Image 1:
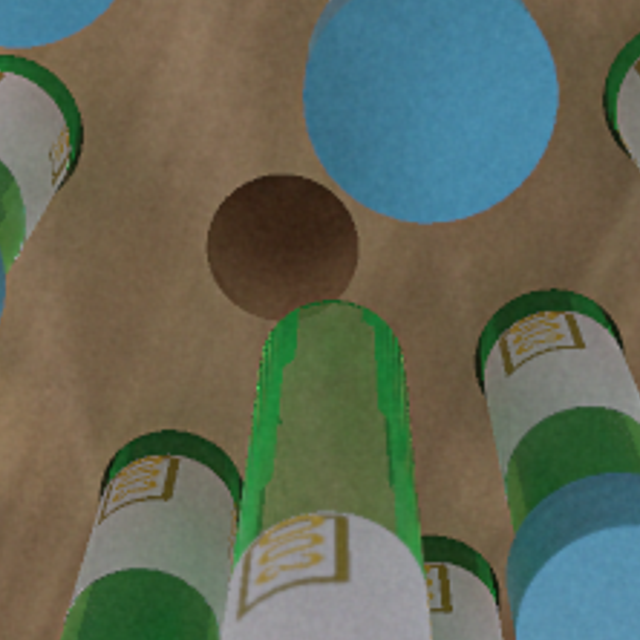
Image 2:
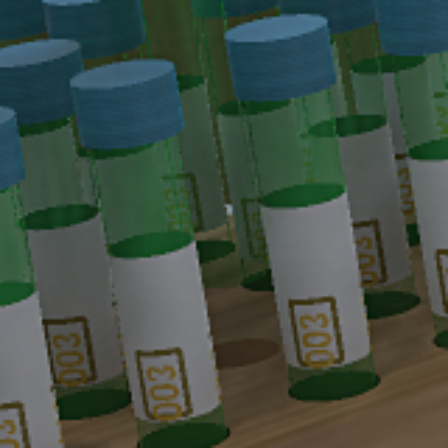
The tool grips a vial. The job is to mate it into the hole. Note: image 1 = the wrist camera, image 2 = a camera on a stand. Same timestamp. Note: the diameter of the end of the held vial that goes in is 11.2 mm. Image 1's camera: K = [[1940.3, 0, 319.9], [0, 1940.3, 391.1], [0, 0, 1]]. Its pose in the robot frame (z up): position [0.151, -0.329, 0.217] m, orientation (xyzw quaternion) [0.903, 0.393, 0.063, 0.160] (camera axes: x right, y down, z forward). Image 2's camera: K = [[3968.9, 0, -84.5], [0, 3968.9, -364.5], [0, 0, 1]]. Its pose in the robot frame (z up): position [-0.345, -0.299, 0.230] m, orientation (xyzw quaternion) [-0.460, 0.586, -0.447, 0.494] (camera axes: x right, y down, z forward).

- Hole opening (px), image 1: (282, 248)
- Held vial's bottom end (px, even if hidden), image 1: (332, 365)
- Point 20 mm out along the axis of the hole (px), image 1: (274, 325)
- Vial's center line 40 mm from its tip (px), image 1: (328, 582)
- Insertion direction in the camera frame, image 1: [0.01, -0.34, 0.94]
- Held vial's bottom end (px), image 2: (229, 276)
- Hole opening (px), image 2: (236, 353)
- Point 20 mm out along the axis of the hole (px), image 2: (212, 212)
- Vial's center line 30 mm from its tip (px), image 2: (193, 67)
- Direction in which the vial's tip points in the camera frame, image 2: [0.18, 0.98, 0.12]
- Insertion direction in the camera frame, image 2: [0.17, 0.98, 0.11]
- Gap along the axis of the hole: 8.5 mm
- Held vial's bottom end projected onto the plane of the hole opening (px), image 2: (239, 335)
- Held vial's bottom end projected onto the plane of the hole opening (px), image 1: (333, 331)
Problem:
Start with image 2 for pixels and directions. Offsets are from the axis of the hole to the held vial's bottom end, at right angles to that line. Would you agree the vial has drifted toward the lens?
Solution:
No
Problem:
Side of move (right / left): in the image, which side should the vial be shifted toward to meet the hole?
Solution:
Left
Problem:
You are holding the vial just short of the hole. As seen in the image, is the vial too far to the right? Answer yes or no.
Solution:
Yes
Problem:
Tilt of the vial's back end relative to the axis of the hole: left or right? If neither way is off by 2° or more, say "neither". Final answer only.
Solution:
neither
